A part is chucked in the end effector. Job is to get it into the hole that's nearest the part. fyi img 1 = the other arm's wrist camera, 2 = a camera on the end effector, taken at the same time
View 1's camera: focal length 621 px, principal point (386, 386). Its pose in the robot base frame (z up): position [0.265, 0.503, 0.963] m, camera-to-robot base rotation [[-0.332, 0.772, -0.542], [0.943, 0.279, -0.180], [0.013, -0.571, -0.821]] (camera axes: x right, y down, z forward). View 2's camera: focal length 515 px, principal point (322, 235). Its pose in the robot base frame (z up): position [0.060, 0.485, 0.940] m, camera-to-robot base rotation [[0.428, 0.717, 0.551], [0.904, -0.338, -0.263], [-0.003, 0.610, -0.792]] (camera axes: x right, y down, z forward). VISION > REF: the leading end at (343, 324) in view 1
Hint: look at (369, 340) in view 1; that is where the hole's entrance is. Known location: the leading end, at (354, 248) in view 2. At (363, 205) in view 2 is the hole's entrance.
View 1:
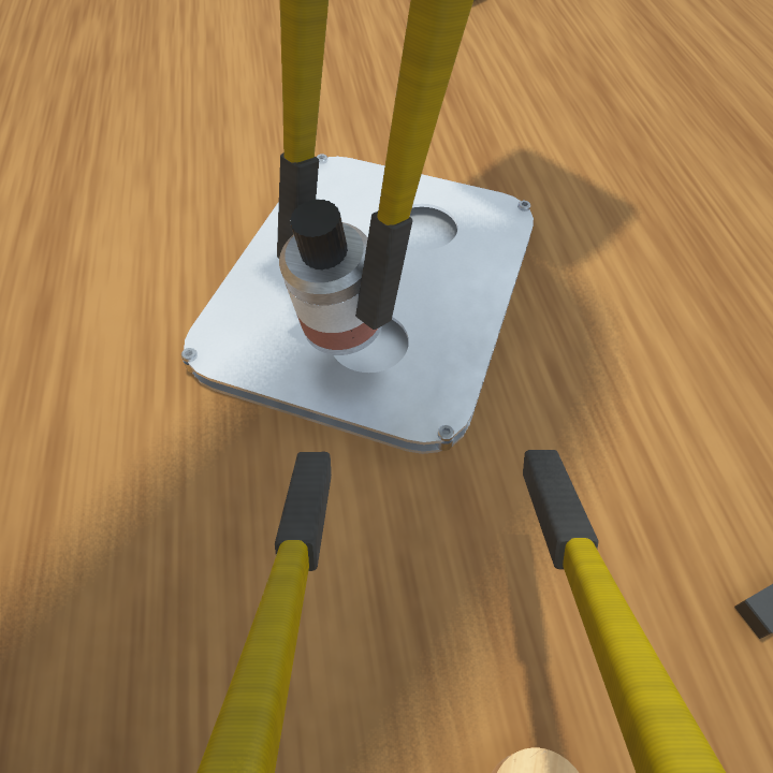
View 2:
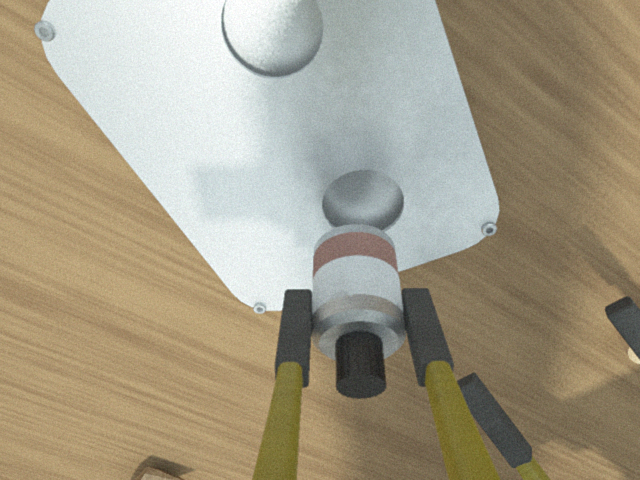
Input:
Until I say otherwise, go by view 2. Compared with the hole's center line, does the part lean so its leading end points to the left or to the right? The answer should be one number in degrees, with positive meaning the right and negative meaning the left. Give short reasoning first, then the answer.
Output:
Leading end at (354, 248)
30 mm back along its center line: (358, 333)
If it were straight, that would be at (359, 322)
The difference has a component of 2.0 px to the left
At about 3.87 px/mm, that's 2.0 / 3.87 = 0.5 mm
Its tail end leans asin(0.5 / 30) = 1° that way, so its leading end points to the right
Answer: 1
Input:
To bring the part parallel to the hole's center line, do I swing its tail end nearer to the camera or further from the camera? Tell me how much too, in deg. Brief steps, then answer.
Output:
Leading end at (354, 248)
30 mm back along its center line: (358, 333)
If it were straight, that would be at (359, 322)
The difference has a component of 11.7 px further from the camera
At about 2.64 px/mm, that's 11.7 / 2.64 = 4.4 mm
Its tail end leans asin(4.4 / 30) = 8° that way, so its leading end points nearer to the camera
Answer: 8° nearer
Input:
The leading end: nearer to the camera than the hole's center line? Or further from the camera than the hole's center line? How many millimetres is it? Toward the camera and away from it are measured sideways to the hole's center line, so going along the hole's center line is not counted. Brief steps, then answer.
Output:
View 2: leading end at (354, 248), hole at (363, 205)
View 1: leading end at (343, 324), hole at (369, 340)
Let g be the gap along the axis, d the offset away from view 2's camera, and s the offset to the right in view 2
s ≈ -3.9 mm
In view 2 it looks 12.5 mm out along the axis: 0.57 g + 0.82 d + 0.02 s = 12.5
In view 1 it looks 5.1 mm out along the axis: 0.63 g - 0.6 d - 0.5 s = 5.1
Solving: g = 11.8 mm, d = 7.1 mm
Answer: 7.1 mm further
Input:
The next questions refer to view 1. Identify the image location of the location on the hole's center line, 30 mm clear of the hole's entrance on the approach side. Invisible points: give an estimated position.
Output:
(368, 273)
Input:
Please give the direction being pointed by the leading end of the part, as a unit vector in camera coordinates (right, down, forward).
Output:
[0.09, 0.48, 0.87]
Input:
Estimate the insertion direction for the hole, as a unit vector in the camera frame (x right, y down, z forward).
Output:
[-0.01, 0.57, 0.82]
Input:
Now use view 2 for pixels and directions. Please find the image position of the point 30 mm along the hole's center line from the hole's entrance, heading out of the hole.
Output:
(369, 269)
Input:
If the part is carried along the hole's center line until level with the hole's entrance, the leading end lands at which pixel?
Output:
(352, 225)
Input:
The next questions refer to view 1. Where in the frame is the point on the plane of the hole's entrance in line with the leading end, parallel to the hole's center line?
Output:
(345, 348)
